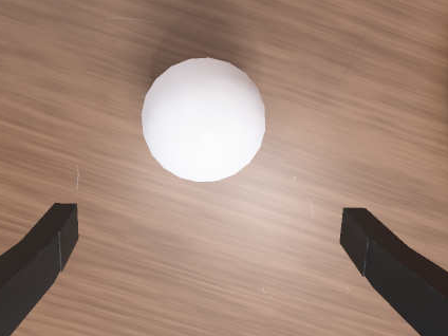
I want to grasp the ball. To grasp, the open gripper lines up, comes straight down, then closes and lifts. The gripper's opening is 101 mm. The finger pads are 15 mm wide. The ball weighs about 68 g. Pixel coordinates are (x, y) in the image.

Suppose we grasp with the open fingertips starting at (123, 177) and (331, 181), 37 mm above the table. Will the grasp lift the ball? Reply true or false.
false
